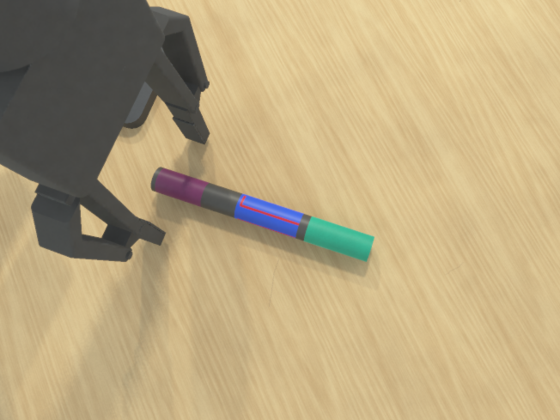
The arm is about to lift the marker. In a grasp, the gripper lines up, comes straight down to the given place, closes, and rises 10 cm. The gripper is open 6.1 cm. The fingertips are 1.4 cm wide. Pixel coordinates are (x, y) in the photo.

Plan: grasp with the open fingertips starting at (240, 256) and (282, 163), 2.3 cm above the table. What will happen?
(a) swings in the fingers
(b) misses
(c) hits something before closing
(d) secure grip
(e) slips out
b
